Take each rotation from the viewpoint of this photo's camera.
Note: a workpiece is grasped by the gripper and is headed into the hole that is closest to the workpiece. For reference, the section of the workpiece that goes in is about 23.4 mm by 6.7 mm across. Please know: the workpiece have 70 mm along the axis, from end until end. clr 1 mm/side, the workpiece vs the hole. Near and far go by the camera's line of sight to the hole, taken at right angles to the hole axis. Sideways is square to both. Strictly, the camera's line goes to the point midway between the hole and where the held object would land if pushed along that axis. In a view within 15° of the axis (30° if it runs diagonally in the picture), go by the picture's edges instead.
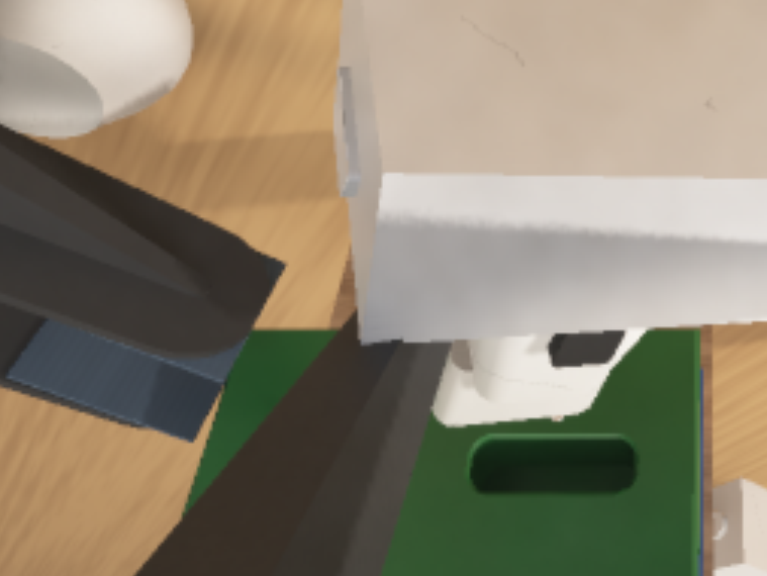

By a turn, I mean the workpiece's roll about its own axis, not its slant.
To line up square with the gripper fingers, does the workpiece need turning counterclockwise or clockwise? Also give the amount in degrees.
18° clockwise
